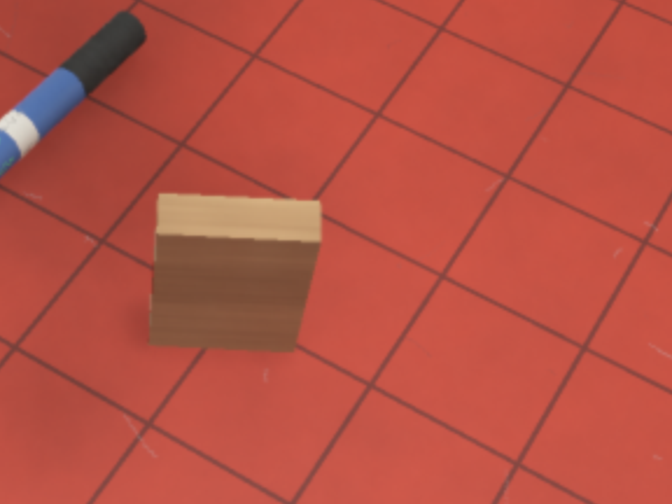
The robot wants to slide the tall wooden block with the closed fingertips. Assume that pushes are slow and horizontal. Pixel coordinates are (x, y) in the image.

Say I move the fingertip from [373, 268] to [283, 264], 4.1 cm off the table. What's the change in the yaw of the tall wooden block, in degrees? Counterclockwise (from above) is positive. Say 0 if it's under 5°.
0
